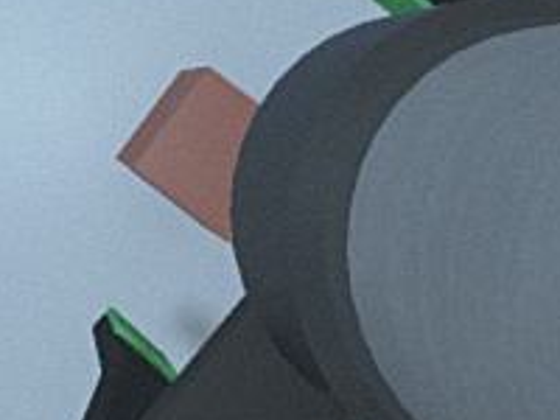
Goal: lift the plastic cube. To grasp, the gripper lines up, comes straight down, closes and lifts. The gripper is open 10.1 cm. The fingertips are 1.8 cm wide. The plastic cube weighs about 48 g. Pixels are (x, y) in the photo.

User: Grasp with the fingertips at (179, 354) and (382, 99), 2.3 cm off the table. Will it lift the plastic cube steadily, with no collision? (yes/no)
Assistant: no
